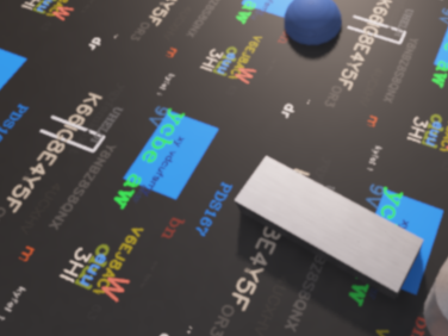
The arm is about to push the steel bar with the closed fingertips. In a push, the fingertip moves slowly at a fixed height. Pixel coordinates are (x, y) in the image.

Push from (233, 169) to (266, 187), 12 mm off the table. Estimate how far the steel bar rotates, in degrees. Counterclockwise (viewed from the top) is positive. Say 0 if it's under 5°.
0
